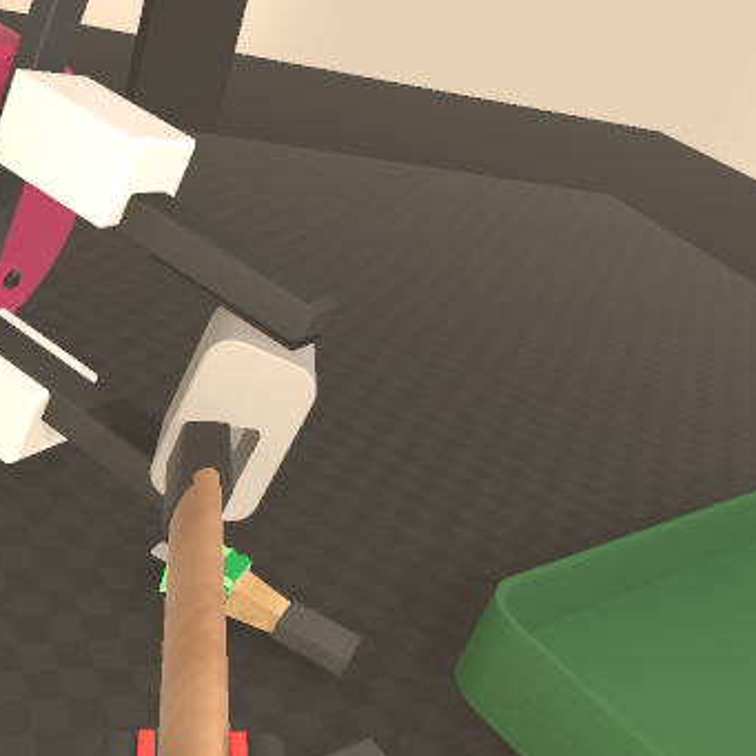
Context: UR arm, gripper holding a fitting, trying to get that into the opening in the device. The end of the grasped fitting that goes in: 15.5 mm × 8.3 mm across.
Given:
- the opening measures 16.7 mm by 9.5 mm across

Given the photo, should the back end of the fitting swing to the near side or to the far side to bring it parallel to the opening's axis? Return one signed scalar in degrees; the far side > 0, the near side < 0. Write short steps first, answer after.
Tip at x=195, y=449
50 mm back along its center line: x=193, y=626
If it were straight, that would be at x=163, y=616
The difference has a component of 5.2 px to the far side
At about 5.62 px/mm, that's 5.2 / 5.62 = 0.9 mm
Its back end leans asin(0.9 / 50) = 1° that way, so its tip points to the near side
Final answer: -1
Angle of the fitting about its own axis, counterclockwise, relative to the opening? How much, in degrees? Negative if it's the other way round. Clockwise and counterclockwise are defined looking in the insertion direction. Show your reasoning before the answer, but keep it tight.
Across its tip, its midline runs from x=175, y=442 to x=215, y=455
Matched to the opening, that would run from x=176, y=441 to x=215, y=456
So it's rolled about 2° counterclockwise
Final answer: 2
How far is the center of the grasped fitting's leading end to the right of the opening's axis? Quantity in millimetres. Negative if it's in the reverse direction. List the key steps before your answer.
Tip at x=195, y=449, opening at x=222, y=457
Gap along the axis ≈ 2.7 mm
Pushed straight in, it lands at x=196, y=442
Its miss has a component of 27.6 px left
Scale that way ≈ 5.26 px/mm
Offset = 27.6 / 5.26 = 5.2 mm
Final answer: -5.2
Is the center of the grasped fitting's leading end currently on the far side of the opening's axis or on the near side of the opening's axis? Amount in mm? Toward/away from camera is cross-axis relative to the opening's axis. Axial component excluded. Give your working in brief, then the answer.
Tip at x=195, y=449, opening at x=222, y=457
Gap along the axis ≈ 2.7 mm
Pushed straight in, it lands at x=196, y=442
Its miss has a component of 11.1 px to the near side
Scale that way ≈ 4.61 px/mm
Offset = 11.1 / 4.61 = 2.4 mm
Final answer: near side, 2.4 mm
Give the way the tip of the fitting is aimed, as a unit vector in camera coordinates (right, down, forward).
[0.02, -0.46, 0.89]
